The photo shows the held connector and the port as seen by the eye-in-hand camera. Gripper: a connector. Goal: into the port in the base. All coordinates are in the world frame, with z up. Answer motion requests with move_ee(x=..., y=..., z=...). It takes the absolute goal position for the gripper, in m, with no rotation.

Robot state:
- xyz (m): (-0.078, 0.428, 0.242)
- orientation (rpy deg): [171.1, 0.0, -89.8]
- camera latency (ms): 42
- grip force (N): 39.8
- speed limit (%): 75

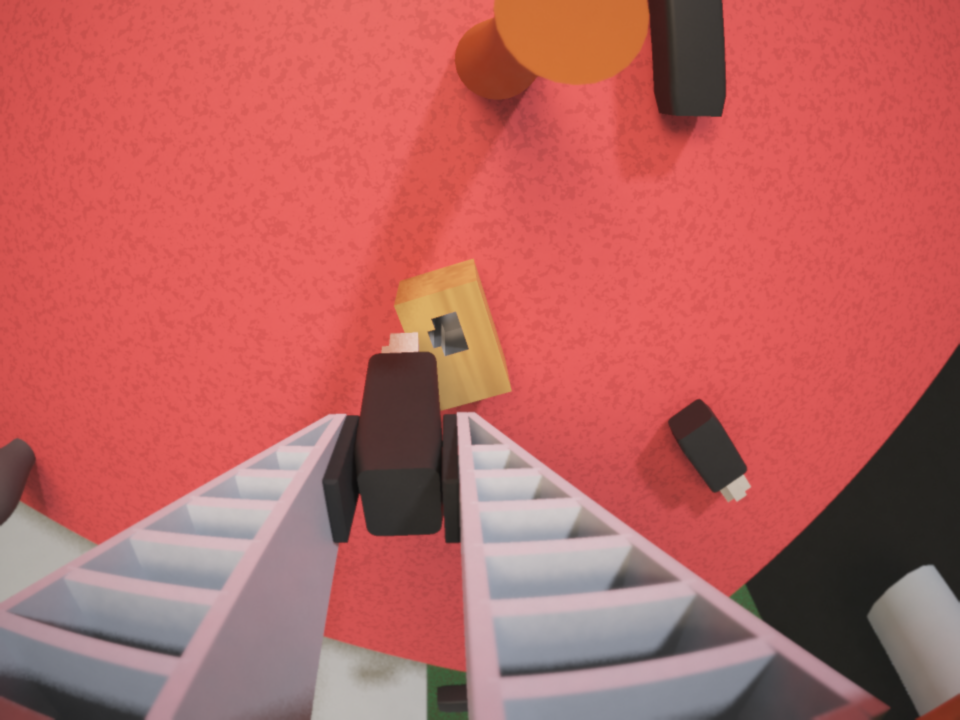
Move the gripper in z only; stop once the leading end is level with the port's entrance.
move_ee(x=-0.078, y=0.428, z=0.227)
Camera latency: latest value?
42 ms
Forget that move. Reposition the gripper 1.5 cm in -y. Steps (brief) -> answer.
Now at (-0.078, 0.428, 0.242)
Move by (0.000, -0.015, 0.000)
x: -0.078 + 0.000 = -0.078
y: 0.428 - 0.015 = 0.413
z: 0.242 + 0.000 = 0.242
So: move_ee(x=-0.078, y=0.413, z=0.242)
